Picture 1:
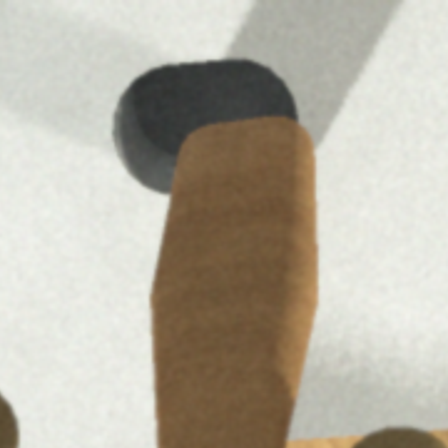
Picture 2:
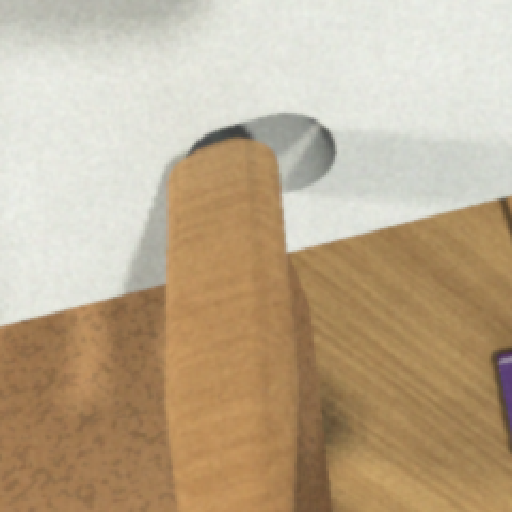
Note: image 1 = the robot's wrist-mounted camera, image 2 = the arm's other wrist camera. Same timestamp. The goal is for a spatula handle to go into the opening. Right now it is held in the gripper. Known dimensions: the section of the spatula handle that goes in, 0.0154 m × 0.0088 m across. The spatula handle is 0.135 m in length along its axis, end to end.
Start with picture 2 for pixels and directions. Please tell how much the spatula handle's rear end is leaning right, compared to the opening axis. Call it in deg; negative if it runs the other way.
-1
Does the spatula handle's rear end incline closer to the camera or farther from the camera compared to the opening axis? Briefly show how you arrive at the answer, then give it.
If it were straight, the spatula handle would be seen about 42° from end-on
It's seen about 33° from end-on
Its rear end leans 42 - 33 = 9° closer to the camera, so its leading end points farther from the camera
=> Closer
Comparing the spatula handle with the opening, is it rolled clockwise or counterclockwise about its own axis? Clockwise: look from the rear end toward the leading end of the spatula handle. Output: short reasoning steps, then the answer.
Across its leading end, its midline runs from [191, 169] to [253, 148]
Matched to the opening, that would run from [191, 167] to [254, 149]
So it's rolled about 3° counterclockwise
=> Counterclockwise
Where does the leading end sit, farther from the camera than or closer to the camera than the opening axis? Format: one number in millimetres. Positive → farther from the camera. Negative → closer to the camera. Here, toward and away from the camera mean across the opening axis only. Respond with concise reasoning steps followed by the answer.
Leading end at [222, 158], opening at [260, 159]
Gap along the axis ≈ 0.9 mm
Pushed straight in, it lands at [222, 154]
Its miss has a component of 8.1 px closer to the camera
Scale that way ≈ 5.44 px/mm
Offset = 8.1 / 5.44 = 1.5 mm
=> -1.5
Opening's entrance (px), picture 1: [205, 128]
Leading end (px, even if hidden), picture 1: [247, 149]
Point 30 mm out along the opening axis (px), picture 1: [195, 162]
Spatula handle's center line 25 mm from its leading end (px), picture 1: [241, 219]
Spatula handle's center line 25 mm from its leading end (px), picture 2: [227, 271]
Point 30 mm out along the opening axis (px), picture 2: [274, 323]
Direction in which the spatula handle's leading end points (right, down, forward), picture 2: [-0.04, -0.64, 0.77]
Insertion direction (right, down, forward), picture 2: [-0.06, -0.75, 0.66]
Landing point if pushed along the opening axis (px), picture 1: [247, 148]
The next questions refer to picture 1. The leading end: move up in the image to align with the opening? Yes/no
Yes
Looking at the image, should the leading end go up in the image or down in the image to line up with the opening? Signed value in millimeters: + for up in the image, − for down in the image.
+2.3
